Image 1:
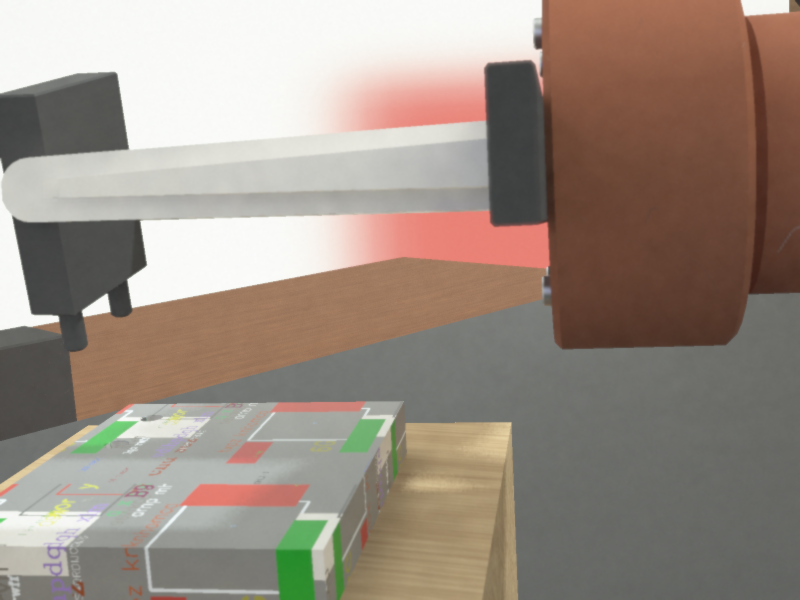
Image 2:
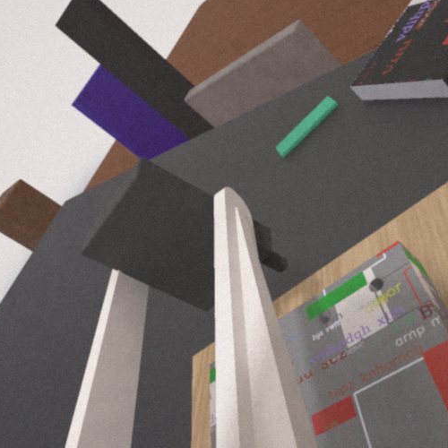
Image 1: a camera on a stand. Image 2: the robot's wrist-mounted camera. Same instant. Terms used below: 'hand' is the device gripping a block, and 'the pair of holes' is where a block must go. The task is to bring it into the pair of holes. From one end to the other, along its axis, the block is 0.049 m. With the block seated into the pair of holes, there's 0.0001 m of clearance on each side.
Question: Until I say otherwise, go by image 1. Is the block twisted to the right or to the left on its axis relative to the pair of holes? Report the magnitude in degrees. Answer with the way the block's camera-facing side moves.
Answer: Left, 4 deg
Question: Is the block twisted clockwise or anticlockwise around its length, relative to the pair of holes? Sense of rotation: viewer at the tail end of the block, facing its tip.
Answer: Clockwise
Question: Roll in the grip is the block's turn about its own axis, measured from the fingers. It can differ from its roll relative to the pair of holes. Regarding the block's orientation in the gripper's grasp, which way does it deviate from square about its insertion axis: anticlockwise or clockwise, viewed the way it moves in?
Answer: Clockwise
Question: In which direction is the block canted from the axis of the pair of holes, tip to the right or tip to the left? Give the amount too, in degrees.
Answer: Right, 3 deg
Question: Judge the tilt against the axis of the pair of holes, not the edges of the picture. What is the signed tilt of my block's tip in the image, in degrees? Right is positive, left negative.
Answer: 3°
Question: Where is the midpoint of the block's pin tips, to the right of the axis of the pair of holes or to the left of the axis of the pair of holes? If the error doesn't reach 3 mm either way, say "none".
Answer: Left
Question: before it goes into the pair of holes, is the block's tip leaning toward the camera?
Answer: no
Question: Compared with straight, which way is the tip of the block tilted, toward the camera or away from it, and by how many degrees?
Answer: Away from the camera, 9°
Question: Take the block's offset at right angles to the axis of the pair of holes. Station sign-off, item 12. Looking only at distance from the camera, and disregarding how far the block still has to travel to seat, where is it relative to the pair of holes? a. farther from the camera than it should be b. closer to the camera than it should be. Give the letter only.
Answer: b
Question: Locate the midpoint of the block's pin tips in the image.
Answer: (100, 331)
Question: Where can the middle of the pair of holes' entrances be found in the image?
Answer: (134, 430)
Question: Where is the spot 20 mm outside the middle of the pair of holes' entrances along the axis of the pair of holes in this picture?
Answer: (125, 340)
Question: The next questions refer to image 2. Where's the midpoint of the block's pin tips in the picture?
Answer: (262, 284)
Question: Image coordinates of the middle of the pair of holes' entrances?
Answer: (349, 301)
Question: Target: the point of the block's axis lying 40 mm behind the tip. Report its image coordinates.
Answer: (141, 223)
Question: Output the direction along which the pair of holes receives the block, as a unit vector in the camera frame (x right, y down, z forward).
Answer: [0.73, 0.55, 0.41]
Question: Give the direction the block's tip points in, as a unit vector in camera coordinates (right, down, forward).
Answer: [0.83, 0.44, 0.35]
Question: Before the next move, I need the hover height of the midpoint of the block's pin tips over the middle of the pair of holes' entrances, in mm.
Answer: 25 mm
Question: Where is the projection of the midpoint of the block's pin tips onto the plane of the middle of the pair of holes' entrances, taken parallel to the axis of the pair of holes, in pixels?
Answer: (316, 324)
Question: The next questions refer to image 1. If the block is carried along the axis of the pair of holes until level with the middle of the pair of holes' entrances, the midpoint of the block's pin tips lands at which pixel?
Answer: (113, 449)
